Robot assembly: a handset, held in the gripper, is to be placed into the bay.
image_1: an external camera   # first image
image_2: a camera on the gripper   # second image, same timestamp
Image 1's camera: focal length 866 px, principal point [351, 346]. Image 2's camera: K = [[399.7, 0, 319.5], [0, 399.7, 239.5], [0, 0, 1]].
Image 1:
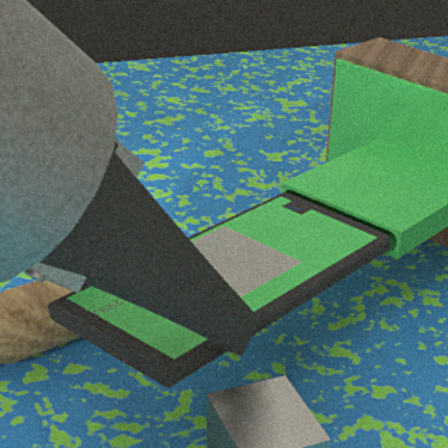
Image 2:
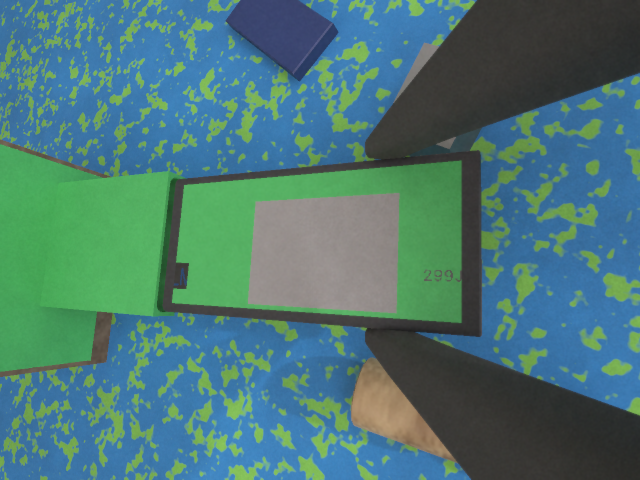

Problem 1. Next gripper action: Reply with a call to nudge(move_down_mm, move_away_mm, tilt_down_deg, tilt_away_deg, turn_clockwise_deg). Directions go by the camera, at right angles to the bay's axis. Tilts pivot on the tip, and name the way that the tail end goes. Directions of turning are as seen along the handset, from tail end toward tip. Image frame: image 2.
nudge(-0.2, 0.3, 0, 0, 0)

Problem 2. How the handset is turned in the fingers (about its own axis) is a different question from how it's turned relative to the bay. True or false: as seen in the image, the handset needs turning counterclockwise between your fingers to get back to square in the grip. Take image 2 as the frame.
True

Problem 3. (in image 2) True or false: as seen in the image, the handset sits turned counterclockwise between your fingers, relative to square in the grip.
False
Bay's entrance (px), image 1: [338, 219]
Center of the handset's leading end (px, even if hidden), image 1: [334, 220]
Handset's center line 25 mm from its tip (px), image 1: [294, 242]
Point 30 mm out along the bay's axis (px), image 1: [289, 246]
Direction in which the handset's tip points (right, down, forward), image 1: [0.58, -0.42, 0.69]
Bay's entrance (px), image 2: [171, 243]
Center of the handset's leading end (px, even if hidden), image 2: [175, 244]
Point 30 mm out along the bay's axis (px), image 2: [232, 243]
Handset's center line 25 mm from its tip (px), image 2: [225, 243]
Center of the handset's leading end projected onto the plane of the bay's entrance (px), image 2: [171, 244]
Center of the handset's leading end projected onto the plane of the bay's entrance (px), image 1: [337, 218]
